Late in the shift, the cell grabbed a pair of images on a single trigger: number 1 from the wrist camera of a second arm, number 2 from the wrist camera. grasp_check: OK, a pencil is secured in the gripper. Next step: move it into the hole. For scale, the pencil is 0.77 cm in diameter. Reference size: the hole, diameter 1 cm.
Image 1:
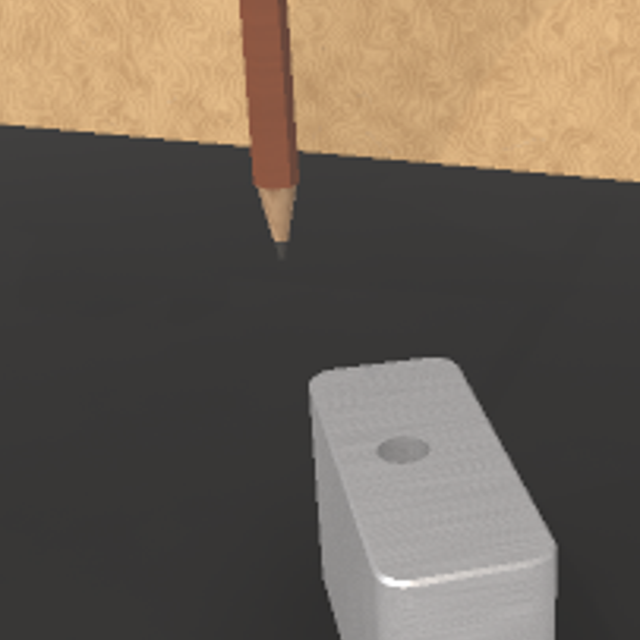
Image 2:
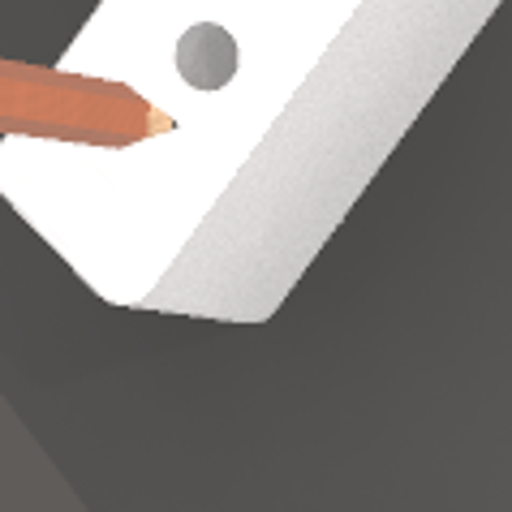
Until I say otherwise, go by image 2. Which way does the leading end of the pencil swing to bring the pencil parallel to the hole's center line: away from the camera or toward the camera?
Away

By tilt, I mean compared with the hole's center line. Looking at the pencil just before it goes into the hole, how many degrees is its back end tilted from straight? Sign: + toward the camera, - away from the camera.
-2°

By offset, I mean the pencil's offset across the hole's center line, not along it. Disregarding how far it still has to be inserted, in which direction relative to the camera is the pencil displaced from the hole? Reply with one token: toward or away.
toward

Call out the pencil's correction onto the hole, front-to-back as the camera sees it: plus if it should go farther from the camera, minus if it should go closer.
+16.8 mm

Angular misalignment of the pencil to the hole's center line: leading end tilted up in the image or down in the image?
Up

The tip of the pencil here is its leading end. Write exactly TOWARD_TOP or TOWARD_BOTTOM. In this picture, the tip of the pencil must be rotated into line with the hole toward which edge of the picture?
TOWARD_BOTTOM
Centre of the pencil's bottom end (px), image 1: (282, 258)
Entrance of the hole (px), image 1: (403, 450)
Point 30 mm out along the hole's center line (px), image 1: (397, 306)
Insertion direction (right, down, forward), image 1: [-0.04, 0.89, 0.46]
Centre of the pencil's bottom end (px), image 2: (176, 125)
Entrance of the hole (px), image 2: (206, 56)
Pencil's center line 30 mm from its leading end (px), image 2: (51, 104)
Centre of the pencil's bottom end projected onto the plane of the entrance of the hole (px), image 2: (296, 163)
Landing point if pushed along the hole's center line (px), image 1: (297, 456)
